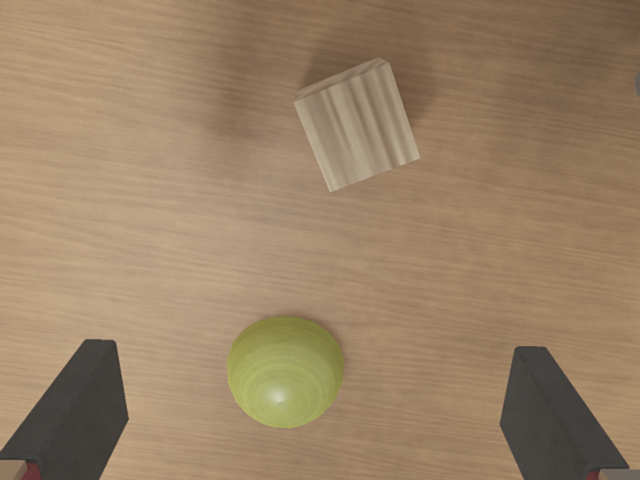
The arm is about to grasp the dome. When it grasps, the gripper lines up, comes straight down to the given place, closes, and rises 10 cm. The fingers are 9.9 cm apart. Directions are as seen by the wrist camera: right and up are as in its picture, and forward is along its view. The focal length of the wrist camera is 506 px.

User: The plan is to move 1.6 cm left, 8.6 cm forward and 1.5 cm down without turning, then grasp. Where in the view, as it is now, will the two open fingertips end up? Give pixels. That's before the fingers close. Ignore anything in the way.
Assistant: [164, 358] and [394, 362]

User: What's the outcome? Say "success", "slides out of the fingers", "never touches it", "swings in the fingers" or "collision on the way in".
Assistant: slides out of the fingers
